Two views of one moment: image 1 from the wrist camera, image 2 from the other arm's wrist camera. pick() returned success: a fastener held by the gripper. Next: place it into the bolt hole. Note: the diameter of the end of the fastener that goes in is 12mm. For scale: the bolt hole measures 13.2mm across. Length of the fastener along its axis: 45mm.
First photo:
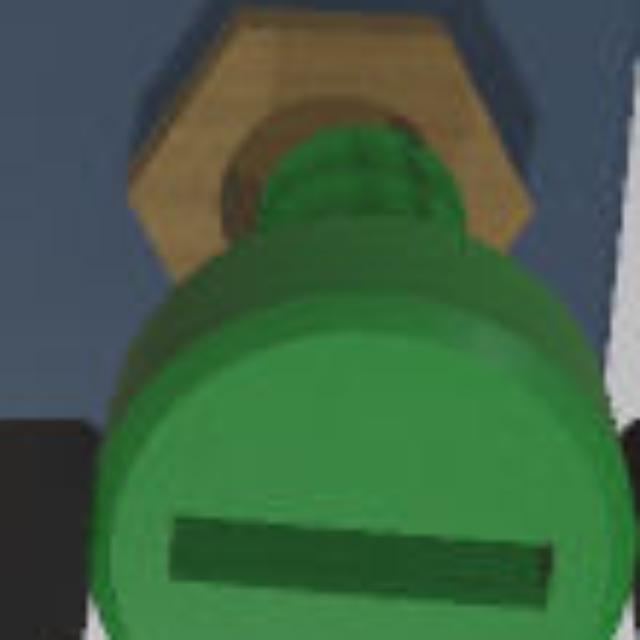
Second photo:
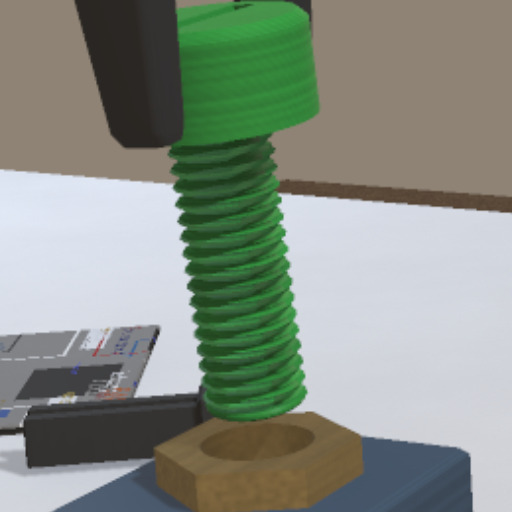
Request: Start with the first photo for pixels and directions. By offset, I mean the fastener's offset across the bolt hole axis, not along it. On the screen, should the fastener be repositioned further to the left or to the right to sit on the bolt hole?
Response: It should be repositioned further to the left.

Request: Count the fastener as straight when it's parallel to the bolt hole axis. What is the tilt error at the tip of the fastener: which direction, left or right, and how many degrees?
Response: Right, 6°

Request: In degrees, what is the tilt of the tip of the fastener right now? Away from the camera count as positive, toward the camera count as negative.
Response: +2°
